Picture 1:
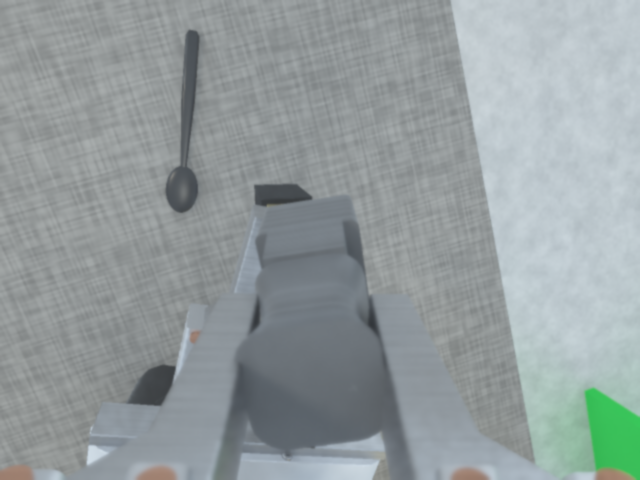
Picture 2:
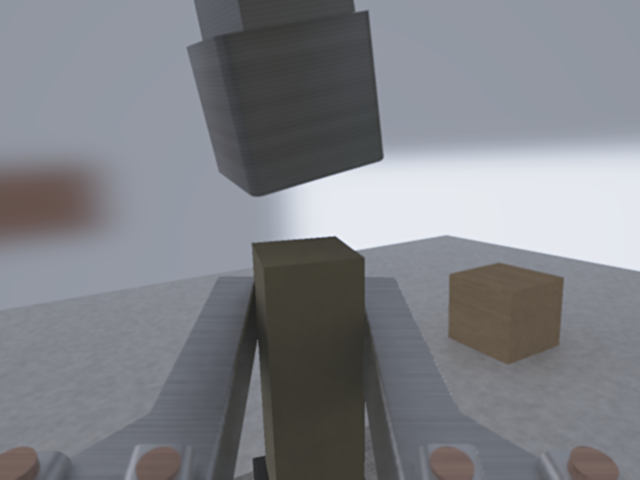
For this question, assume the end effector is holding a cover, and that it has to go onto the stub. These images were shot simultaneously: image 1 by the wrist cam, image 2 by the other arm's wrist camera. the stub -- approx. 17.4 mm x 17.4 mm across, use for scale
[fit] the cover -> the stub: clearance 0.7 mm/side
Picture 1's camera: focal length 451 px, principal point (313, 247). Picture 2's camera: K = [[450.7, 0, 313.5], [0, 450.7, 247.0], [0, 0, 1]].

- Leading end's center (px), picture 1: (314, 240)
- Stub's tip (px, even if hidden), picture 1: (305, 253)
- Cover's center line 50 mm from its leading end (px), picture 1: (314, 331)
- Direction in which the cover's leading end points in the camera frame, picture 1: [0.00, -0.37, 0.93]
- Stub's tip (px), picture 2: (303, 249)
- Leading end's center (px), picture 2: (296, 166)
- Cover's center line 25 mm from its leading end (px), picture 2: (269, 23)
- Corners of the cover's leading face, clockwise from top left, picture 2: (217, 172), (326, 142), (388, 159), (253, 199)
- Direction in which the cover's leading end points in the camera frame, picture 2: [0.17, 0.90, 0.41]
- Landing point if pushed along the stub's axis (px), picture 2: (298, 240)
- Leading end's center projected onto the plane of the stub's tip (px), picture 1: (306, 230)

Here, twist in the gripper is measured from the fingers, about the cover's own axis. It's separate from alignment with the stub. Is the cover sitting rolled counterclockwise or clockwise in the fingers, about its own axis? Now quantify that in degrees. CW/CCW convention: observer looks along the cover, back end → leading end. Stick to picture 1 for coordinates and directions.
Counterclockwise, 9.8°

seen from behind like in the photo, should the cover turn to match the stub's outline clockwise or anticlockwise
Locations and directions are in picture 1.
clockwise

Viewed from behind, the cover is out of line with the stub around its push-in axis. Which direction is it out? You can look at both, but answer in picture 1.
Counterclockwise

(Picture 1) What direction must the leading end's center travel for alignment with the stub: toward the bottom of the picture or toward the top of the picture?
Down

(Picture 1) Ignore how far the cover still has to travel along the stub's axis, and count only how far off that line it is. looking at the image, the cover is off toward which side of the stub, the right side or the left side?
the right side

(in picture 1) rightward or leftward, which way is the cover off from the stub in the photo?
rightward

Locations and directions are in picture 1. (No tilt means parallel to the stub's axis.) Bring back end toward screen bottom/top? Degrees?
Toward screen top, 7.5°

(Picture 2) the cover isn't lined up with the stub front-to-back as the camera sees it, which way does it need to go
forward, toward the camera

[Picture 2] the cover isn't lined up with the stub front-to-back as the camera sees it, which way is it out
back, away from the camera
